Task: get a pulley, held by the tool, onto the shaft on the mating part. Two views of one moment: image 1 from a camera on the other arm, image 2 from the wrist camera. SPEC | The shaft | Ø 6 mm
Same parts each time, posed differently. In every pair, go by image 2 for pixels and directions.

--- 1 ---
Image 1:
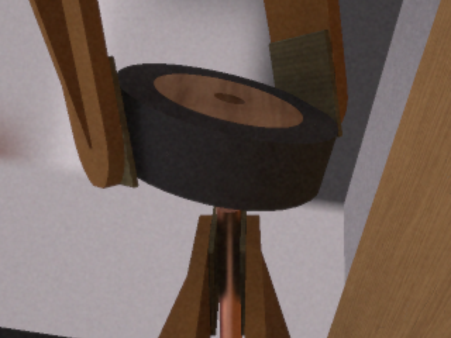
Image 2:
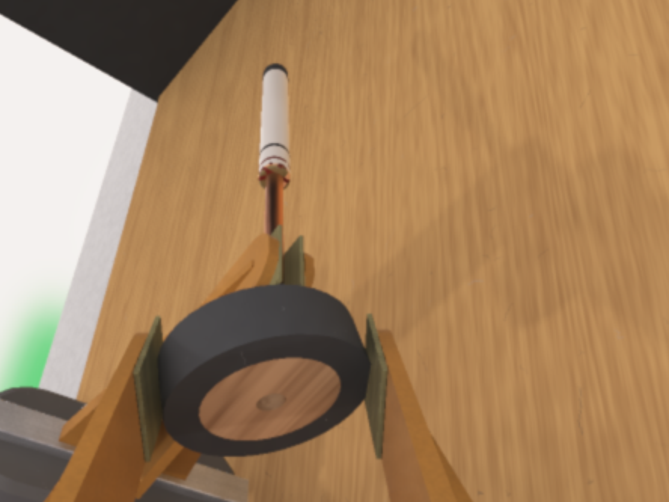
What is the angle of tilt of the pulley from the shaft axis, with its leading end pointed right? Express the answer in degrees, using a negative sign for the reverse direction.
-13.3
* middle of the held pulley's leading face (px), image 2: (258, 351)

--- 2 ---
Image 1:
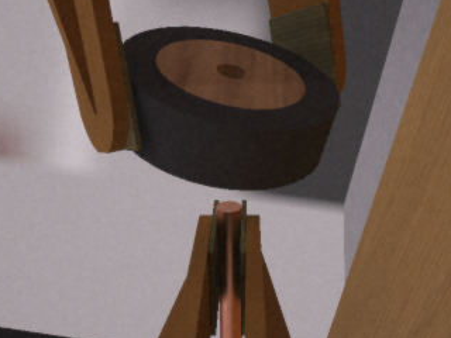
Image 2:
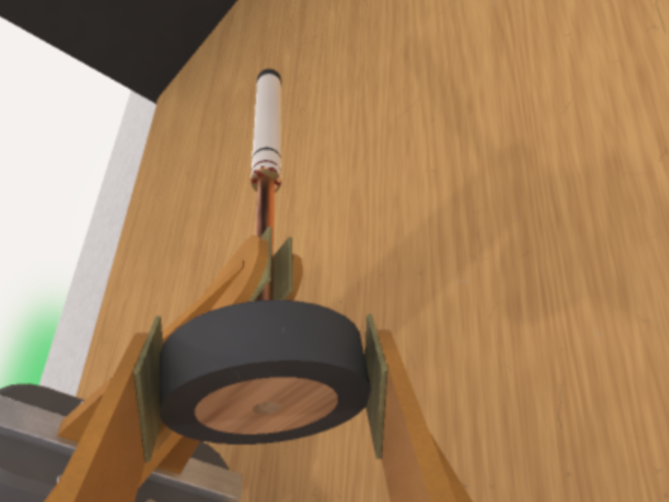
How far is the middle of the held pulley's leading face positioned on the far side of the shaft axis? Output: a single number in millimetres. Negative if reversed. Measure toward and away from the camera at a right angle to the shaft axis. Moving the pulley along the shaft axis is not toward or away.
-4.8
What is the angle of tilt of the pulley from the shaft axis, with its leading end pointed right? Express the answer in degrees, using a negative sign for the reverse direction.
-6.3
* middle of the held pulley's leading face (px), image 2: (261, 351)

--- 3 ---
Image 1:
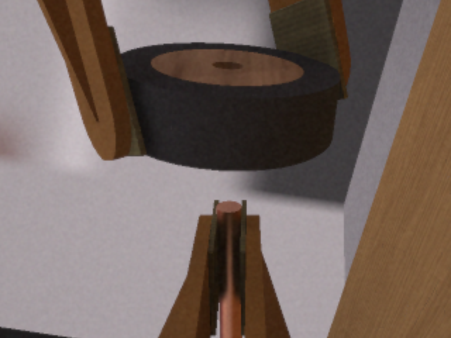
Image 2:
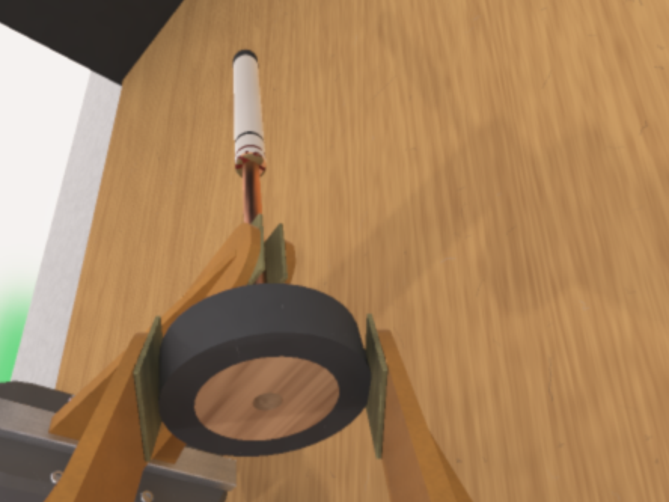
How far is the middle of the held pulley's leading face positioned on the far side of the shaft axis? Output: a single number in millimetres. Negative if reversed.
-2.0
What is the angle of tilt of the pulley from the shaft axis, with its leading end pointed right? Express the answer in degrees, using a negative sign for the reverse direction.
-3.5
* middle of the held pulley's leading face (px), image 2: (261, 350)

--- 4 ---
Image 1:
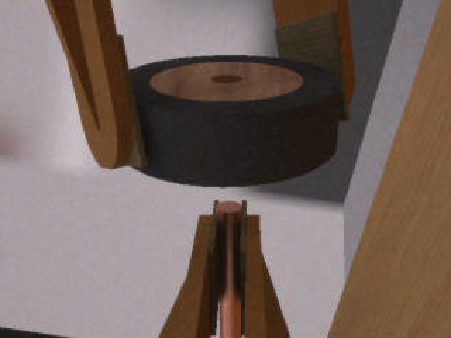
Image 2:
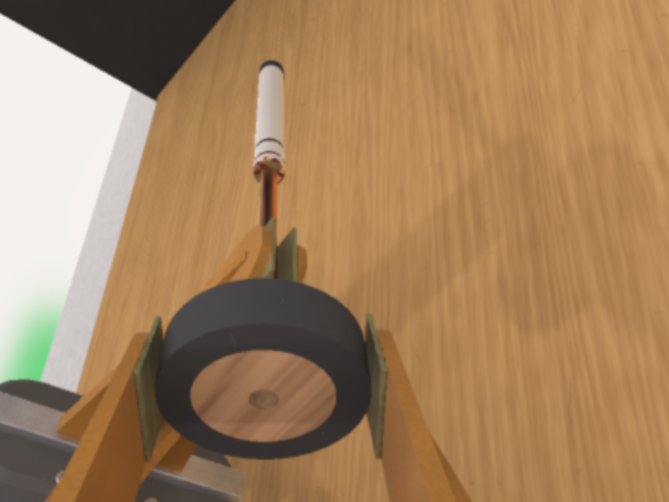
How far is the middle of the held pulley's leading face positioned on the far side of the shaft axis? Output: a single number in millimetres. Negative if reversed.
0.0
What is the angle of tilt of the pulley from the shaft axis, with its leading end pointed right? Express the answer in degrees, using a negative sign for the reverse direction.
0.0
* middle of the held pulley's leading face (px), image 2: (264, 350)

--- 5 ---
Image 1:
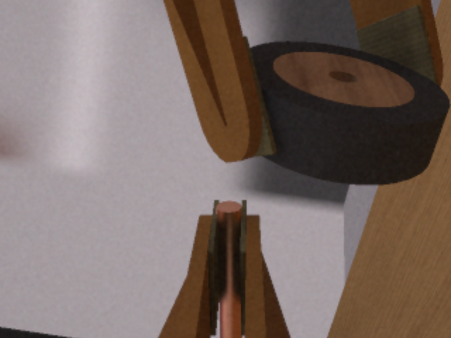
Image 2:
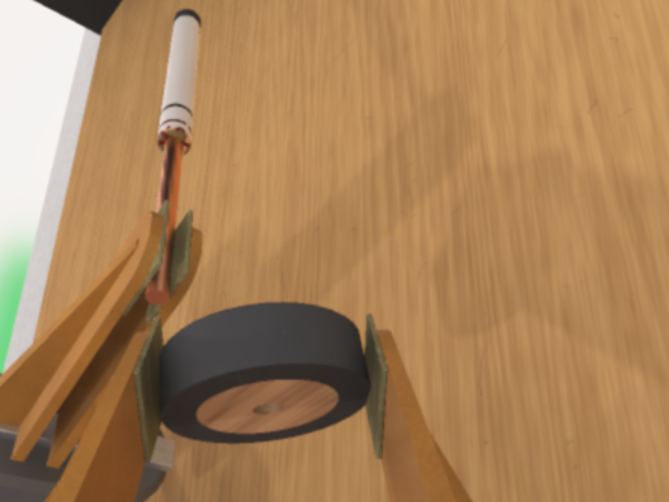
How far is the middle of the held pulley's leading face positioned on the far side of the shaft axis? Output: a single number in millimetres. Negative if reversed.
1.7
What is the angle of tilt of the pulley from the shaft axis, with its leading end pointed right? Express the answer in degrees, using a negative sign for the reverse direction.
-5.4
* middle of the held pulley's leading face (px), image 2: (261, 351)
